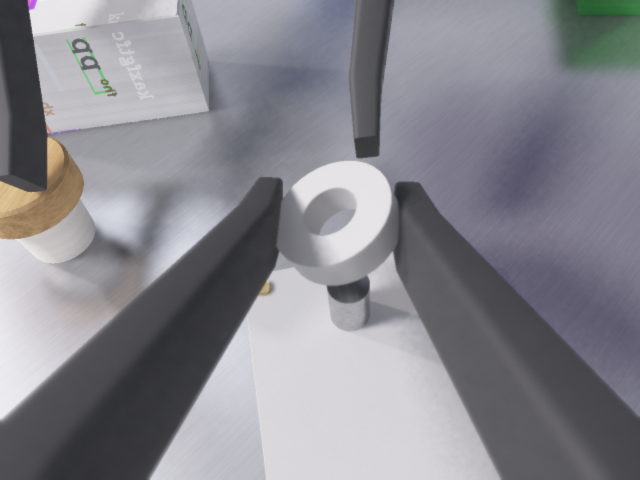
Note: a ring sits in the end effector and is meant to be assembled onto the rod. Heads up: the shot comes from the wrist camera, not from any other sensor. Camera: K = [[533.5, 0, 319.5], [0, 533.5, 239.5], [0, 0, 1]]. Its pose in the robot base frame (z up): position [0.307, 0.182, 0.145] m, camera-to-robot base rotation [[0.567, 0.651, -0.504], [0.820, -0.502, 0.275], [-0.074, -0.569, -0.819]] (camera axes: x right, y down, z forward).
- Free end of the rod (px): (348, 284)
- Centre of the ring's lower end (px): (344, 232)
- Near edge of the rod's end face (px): (349, 303)
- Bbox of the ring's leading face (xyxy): [290, 183, 402, 286]
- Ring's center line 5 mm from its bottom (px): (335, 219)
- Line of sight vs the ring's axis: 41°
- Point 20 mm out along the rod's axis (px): (345, 239)
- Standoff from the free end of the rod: 20.9 mm
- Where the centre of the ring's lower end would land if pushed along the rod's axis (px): (347, 279)
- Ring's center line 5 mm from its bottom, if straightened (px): (343, 218)
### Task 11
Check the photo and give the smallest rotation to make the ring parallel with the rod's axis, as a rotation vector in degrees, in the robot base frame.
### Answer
[-16, 12, 0]
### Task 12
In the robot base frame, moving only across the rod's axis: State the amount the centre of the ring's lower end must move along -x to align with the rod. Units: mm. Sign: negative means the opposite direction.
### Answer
-1.4
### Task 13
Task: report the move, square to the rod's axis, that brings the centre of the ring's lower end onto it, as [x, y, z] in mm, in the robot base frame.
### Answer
[1.4, -0.7, 0.0]
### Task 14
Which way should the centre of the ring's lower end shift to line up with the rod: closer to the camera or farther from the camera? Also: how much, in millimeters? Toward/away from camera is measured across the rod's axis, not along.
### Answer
Closer, 1.5 mm
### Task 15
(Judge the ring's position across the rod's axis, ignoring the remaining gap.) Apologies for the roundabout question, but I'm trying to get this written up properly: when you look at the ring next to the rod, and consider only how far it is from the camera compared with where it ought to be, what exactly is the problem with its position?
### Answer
It's too far from the camera
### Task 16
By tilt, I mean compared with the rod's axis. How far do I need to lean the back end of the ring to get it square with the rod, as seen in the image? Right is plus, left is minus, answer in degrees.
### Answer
20°
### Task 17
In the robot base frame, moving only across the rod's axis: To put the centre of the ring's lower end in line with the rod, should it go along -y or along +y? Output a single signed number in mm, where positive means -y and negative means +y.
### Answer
0.7
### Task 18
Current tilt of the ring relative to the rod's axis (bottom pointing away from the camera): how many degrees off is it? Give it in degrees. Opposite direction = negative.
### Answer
-1
